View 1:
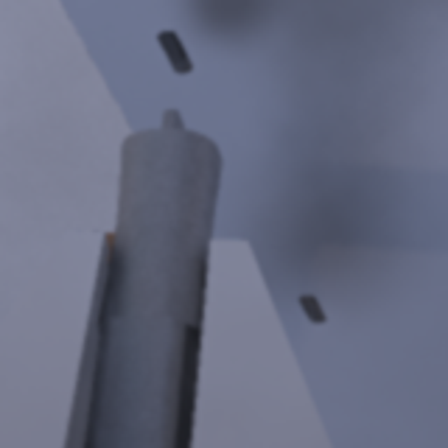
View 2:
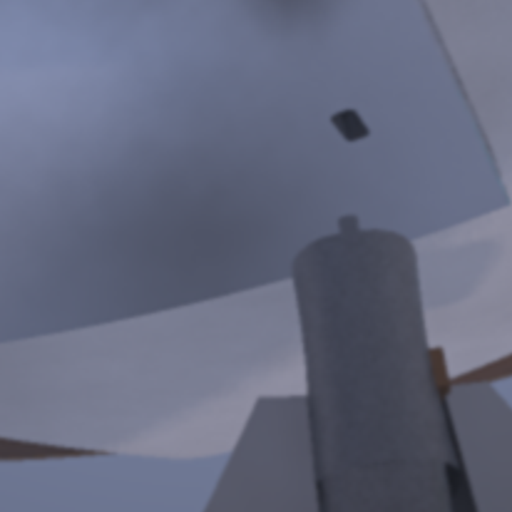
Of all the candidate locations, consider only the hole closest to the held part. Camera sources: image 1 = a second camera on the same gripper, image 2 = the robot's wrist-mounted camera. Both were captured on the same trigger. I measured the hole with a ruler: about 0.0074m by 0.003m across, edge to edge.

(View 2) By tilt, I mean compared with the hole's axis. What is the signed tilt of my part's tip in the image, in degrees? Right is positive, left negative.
3°
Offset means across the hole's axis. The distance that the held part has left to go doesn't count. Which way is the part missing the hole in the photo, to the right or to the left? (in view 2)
It's missing it to the left.
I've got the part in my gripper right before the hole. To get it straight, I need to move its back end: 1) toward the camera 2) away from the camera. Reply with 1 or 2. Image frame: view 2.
2
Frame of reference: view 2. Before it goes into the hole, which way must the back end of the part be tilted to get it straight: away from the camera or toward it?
The back end must be tilted 18° away from the camera.
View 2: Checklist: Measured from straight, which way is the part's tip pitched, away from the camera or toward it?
The tip is pitched 18° away from the camera.
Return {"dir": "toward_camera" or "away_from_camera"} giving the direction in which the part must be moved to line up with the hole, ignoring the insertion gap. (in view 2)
{"dir": "away_from_camera"}
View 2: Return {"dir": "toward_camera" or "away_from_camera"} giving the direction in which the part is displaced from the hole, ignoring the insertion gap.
{"dir": "toward_camera"}
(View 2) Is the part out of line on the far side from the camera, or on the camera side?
On the camera side, 1.7 mm.
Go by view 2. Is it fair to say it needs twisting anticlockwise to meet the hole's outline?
Yes
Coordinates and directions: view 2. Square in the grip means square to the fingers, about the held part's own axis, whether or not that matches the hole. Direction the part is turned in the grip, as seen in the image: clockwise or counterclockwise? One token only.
counterclockwise
